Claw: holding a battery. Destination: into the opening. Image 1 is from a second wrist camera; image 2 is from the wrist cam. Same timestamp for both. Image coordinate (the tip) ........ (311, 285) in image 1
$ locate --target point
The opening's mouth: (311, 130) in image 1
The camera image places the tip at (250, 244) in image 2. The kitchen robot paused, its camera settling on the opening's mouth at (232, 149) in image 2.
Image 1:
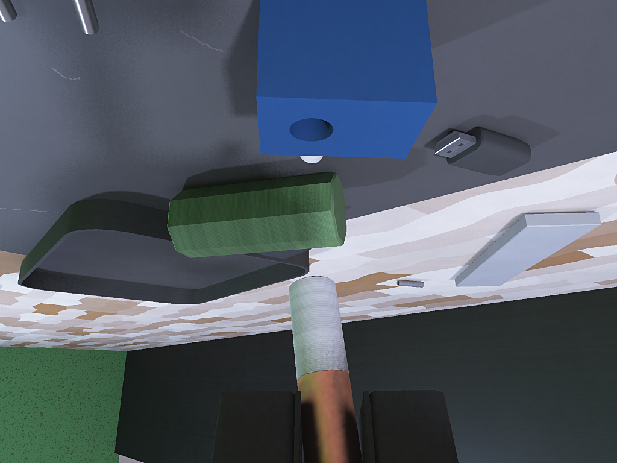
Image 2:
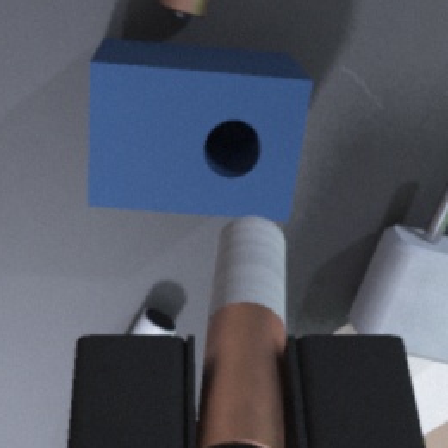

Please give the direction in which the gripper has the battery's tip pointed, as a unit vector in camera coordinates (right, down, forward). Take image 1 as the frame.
[-0.11, -0.84, 0.53]
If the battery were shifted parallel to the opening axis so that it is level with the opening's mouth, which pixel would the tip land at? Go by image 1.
(310, 123)
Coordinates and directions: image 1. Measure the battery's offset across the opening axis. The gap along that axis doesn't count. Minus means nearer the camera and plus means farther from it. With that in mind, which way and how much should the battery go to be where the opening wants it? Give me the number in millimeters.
+3.5 mm
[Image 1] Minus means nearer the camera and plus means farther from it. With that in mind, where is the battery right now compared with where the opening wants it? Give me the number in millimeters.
-3.5 mm
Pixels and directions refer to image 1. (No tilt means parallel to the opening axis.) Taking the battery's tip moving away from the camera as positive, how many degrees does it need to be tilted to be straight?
-14°
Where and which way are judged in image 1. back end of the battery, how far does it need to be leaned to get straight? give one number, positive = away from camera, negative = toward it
+14°
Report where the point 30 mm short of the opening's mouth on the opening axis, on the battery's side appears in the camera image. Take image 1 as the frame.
(312, 240)
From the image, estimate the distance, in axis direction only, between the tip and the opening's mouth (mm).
41.6
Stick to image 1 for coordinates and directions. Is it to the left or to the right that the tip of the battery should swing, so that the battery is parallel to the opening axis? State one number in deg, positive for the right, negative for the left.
6
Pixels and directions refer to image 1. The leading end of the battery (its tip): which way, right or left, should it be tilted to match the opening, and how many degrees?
Right, 6°
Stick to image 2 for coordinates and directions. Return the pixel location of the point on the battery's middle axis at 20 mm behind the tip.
(245, 330)
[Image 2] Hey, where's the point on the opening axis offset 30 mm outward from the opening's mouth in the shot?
(245, 197)
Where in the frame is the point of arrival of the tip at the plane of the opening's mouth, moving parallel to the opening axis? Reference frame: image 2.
(232, 167)
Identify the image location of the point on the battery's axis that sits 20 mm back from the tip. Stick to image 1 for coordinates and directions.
(322, 376)
